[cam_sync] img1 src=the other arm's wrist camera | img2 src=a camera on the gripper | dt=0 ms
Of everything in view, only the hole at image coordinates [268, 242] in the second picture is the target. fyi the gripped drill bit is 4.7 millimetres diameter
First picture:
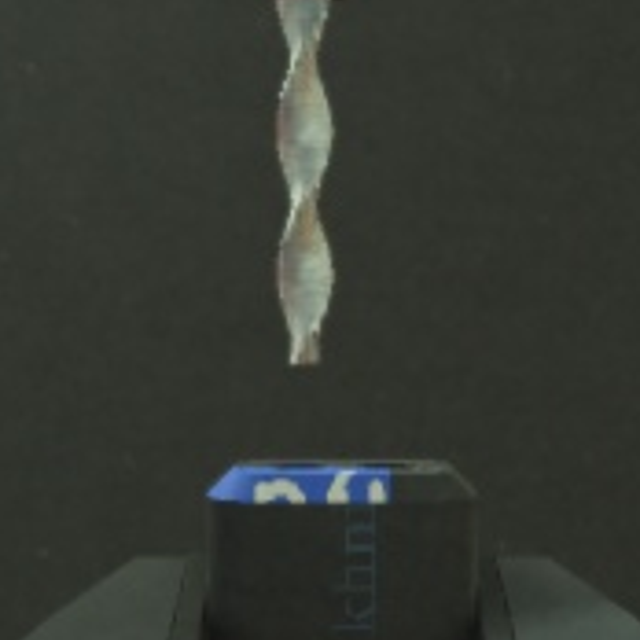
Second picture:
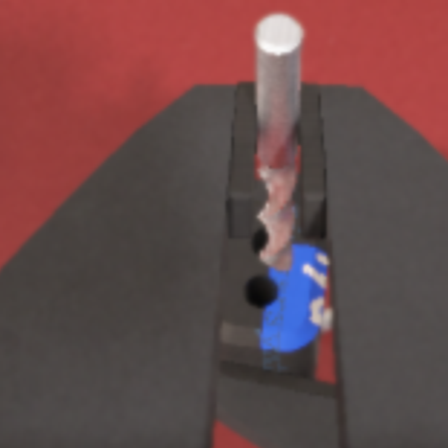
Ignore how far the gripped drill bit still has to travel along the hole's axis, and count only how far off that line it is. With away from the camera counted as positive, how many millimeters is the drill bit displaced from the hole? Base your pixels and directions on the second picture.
-7.3 mm
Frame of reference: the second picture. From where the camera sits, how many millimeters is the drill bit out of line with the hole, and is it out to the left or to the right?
1.2 mm, to the right
